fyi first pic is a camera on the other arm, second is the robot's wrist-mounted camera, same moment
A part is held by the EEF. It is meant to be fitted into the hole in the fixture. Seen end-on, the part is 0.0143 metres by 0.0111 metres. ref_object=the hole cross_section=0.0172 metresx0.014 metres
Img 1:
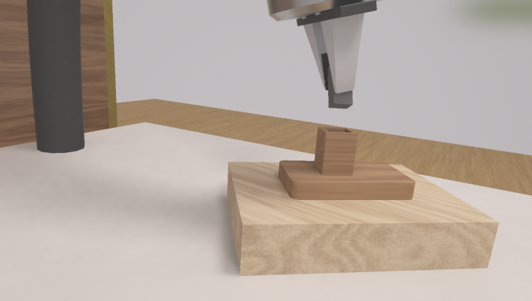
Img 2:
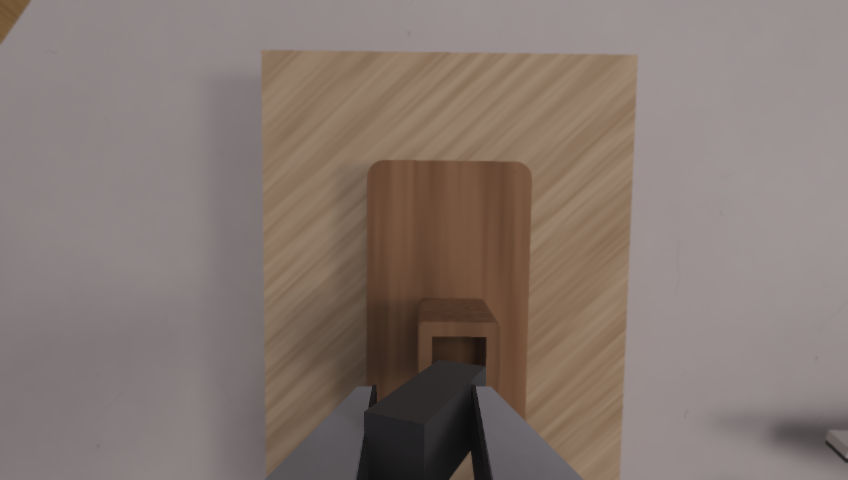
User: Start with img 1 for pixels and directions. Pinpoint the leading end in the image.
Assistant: [340, 106]
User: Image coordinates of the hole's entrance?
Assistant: [337, 130]
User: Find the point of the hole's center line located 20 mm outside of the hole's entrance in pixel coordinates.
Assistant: [340, 102]
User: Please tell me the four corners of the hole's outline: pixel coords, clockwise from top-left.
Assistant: [323, 127], [345, 128], [352, 132], [329, 131]
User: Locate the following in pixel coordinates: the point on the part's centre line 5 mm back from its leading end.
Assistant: [340, 99]
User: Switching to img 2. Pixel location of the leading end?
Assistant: [461, 394]
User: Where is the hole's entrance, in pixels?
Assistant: [458, 369]
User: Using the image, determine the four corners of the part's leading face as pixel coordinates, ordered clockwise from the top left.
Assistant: [438, 359], [486, 366], [485, 430], [438, 421]
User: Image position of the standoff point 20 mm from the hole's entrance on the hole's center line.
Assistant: [465, 400]
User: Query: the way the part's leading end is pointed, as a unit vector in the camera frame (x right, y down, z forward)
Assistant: [0.42, -0.05, 0.91]
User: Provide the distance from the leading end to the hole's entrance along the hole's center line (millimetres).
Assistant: 17.5 mm
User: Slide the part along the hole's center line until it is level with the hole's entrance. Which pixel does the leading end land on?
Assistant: [456, 367]
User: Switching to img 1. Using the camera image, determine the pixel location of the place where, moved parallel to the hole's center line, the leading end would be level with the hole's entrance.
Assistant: [337, 129]
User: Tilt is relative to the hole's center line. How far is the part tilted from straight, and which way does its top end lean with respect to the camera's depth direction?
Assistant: 23.6 degrees, top end away from the camera
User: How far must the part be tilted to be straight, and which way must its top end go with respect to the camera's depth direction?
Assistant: 23.6 degrees, top end toward the camera
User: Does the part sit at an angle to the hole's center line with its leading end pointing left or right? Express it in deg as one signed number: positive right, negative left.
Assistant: 7.8
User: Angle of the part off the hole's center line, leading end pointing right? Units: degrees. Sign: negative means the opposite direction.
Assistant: 7.8
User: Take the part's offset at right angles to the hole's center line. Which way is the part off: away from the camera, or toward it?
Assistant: away
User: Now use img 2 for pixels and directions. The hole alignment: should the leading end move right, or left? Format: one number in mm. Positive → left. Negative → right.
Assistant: -0.6
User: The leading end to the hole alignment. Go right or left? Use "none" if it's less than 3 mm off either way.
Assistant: none
